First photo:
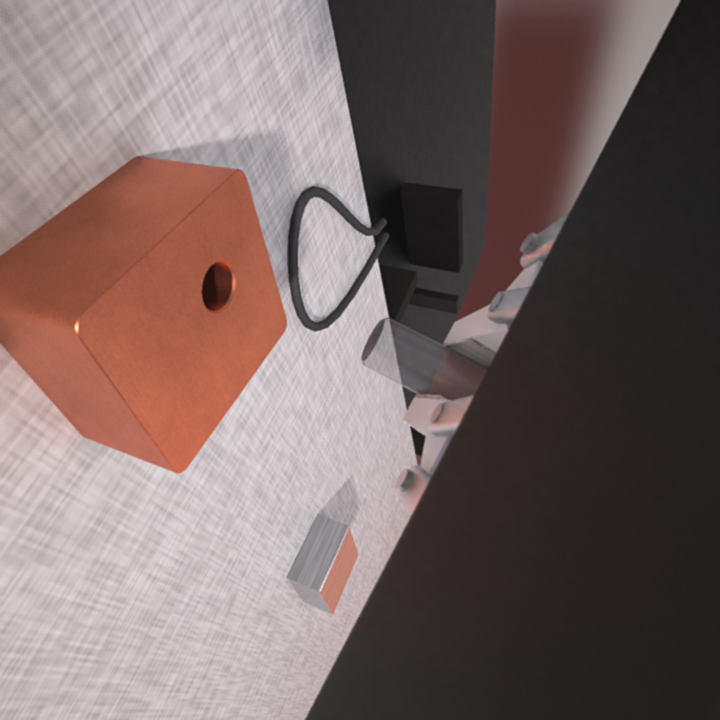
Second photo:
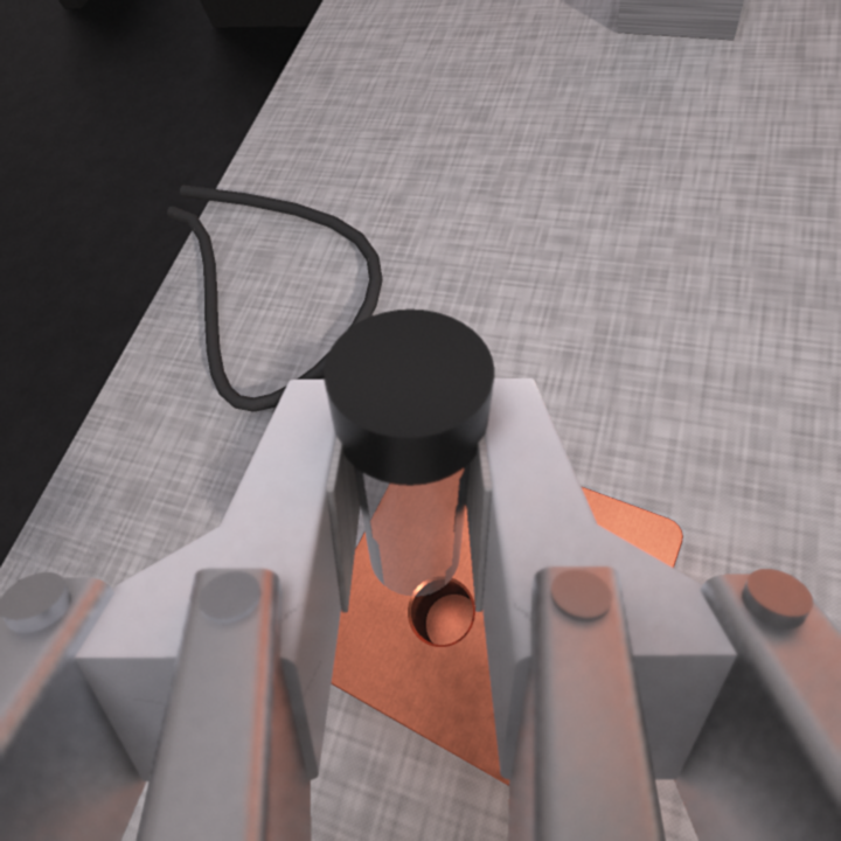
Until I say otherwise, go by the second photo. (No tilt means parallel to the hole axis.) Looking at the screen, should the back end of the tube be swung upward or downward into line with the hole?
downward

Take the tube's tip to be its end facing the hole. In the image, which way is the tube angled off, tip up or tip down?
Tip down

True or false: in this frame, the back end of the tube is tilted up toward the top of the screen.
True

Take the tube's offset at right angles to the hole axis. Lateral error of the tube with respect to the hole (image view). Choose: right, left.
Right

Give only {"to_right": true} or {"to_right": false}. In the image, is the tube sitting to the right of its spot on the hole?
{"to_right": true}

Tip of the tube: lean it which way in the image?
Right

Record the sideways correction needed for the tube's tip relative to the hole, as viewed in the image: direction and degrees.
Right, 11°
